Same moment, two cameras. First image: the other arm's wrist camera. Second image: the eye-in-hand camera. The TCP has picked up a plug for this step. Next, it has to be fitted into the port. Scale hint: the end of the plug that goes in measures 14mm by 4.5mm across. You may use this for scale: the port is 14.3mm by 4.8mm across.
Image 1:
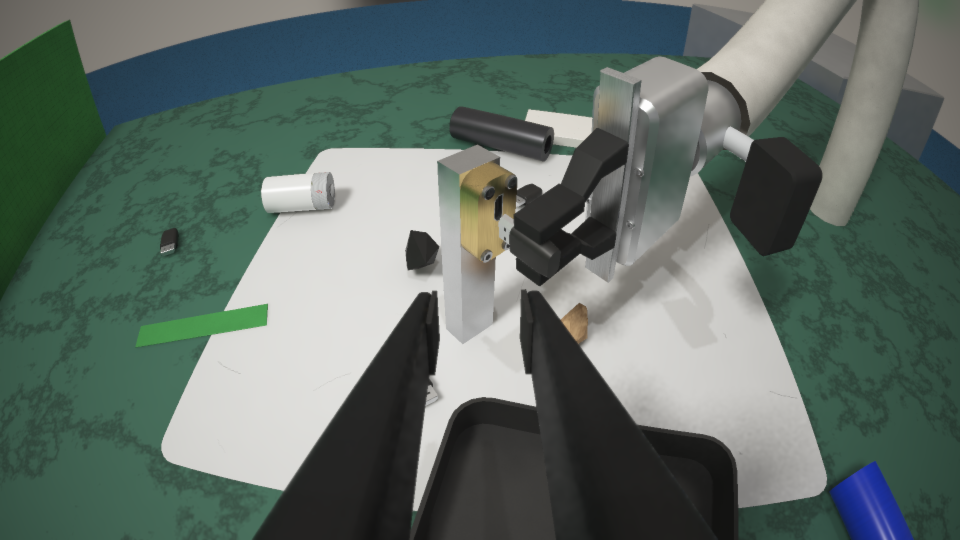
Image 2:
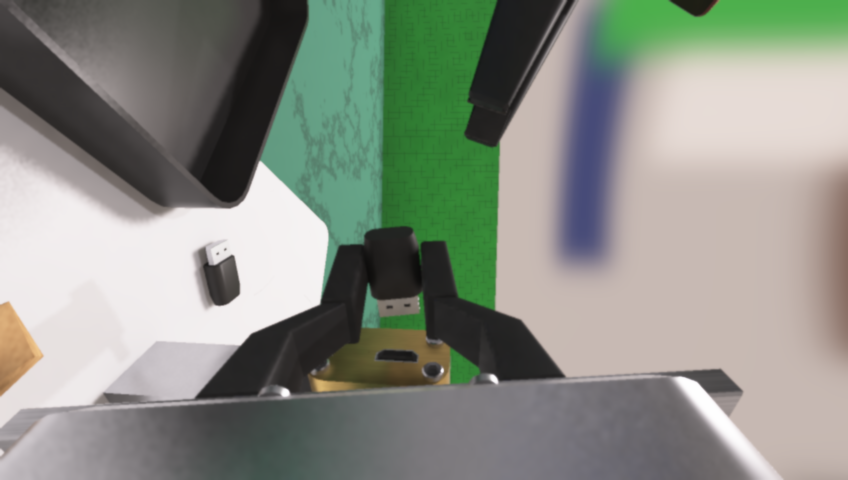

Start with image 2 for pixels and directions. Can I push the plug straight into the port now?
No. Tilt the plug's tail end 3° right, pivoting on its tip. Roll it 8° clockwise, as seen from its tail end. Move the plug 2.1 mm left and 9.0 mm towards the camera. Then guide it straight in.
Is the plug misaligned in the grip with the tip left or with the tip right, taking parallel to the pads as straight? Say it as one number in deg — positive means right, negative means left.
3
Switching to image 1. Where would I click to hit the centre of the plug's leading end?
[501, 227]
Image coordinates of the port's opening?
[498, 208]
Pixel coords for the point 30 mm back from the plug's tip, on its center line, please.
[550, 262]
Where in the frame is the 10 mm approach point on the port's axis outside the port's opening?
[512, 217]
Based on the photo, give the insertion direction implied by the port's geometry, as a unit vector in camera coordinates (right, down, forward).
[-0.66, -0.51, 0.54]
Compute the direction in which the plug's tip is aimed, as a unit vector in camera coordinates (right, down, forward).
[-0.68, -0.54, 0.49]
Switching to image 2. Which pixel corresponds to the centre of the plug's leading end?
[399, 311]
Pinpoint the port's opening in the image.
[397, 355]
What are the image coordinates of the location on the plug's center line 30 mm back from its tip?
[389, 237]
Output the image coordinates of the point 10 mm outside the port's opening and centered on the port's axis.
[395, 334]
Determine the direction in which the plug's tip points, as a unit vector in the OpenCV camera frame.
[0.08, 0.87, 0.48]
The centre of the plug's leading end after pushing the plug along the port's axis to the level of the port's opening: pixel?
[401, 336]
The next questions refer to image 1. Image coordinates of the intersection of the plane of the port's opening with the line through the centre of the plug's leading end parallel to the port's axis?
[484, 215]
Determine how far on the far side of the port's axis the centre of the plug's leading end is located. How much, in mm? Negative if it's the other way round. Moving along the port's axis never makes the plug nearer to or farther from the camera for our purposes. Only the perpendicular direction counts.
-6.5
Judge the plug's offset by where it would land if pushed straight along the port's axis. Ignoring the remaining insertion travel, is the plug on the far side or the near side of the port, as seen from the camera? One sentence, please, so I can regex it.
It is on the near side.
